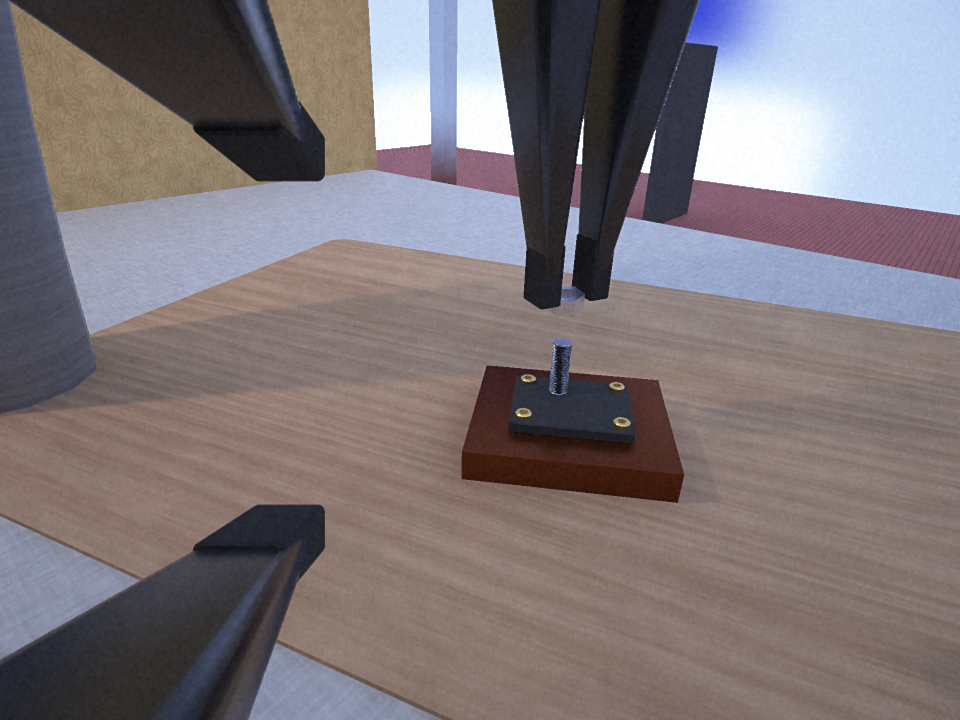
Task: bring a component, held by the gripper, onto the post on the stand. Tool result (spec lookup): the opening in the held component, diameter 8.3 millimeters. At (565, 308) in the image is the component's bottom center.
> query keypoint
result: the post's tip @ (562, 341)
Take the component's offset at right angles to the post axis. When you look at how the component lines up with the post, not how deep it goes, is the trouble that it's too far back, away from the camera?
No

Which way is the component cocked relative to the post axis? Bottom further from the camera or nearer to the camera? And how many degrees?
6° further

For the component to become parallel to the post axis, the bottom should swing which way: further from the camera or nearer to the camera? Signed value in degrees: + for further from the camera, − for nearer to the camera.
-6
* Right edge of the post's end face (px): (571, 342)
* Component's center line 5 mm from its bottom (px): (565, 297)
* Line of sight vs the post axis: 65°
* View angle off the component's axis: 63°
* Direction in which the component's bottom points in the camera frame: [0.06, 0.85, 0.53]
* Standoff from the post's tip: 15.3 mm
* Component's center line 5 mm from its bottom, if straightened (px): (566, 297)
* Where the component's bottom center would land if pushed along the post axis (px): (562, 343)
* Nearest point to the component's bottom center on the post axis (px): (566, 307)
